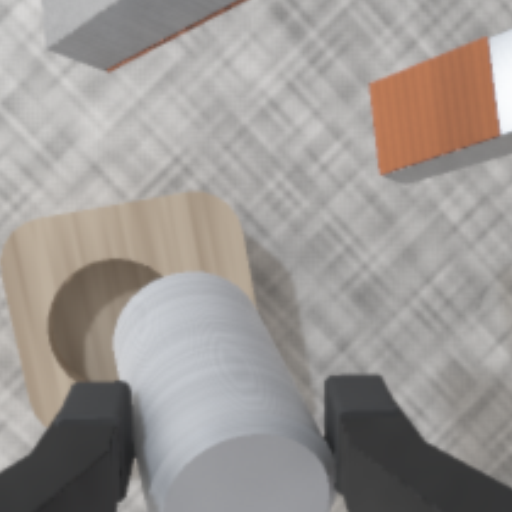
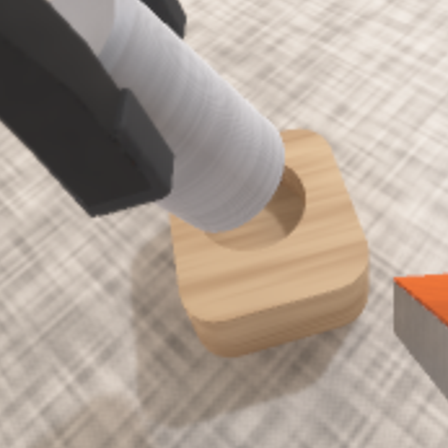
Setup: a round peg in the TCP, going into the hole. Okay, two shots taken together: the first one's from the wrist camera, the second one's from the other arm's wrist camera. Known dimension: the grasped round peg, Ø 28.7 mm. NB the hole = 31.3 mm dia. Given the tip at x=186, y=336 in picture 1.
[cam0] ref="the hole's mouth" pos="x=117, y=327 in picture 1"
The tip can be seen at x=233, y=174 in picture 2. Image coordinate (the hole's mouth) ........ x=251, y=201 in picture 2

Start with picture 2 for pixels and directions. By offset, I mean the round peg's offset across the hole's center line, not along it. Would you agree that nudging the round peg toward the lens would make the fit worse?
Yes

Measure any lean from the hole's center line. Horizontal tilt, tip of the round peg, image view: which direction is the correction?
Left

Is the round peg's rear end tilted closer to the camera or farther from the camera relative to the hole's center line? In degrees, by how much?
4° closer

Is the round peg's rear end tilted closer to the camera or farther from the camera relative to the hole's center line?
closer
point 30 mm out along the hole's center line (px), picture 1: x=111, y=335
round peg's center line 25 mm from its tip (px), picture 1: x=210, y=402
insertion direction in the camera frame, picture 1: [-0.12, -0.12, 0.99]
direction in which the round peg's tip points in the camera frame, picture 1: [-0.24, -0.50, 0.83]
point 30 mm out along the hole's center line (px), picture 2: x=235, y=133
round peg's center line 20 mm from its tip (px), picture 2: x=181, y=135
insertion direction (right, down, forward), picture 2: [0.07, 0.70, 0.71]
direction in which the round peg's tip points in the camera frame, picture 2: [0.46, 0.50, 0.74]
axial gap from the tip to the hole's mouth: 32.7 mm
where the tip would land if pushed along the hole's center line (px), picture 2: x=252, y=247
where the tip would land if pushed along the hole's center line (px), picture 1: x=182, y=327

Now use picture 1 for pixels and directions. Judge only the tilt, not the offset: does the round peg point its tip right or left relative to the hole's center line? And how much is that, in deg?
7° left
